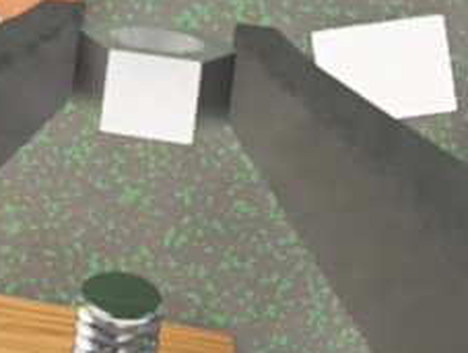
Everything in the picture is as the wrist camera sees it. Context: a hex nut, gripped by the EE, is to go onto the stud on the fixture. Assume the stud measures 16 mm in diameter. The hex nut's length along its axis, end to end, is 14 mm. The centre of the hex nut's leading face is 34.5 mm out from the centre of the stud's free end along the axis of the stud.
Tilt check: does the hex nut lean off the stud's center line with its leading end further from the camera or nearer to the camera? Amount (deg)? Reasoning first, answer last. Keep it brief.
Leading end at (148, 113)
10 mm back along its center line: (154, 58)
If it were straight, that would be at (155, 59)
The difference has a component of 0.6 px further from the camera
At about 1.62 px/mm, that's 0.6 / 1.62 = 0.4 mm
Its rear end leans asin(0.4 / 10) = 2° that way, so its leading end points nearer to the camera
Answer: Nearer, 2°
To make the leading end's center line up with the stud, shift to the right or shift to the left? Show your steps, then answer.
Leading end at (148, 113), stud at (122, 293)
Gap along the axis ≈ 34.5 mm
Pushed straight on, it lands at (125, 295)
Its miss has a component of 3.7 px to the right
Scale that way ≈ 5.47 px/mm
Offset = 3.7 / 5.47 = 0.7 mm
Answer: Left
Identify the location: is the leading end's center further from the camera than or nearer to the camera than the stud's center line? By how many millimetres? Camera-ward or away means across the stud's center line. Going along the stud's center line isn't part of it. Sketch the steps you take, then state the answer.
Leading end at (148, 113), stud at (122, 293)
Gap along the axis ≈ 34.5 mm
Pushed straight on, it lands at (125, 295)
Its miss has a component of 2.1 px nearer to the camera
Scale that way ≈ 3.13 px/mm
Offset = 2.1 / 3.13 = 0.7 mm
Answer: Nearer, 0.7 mm
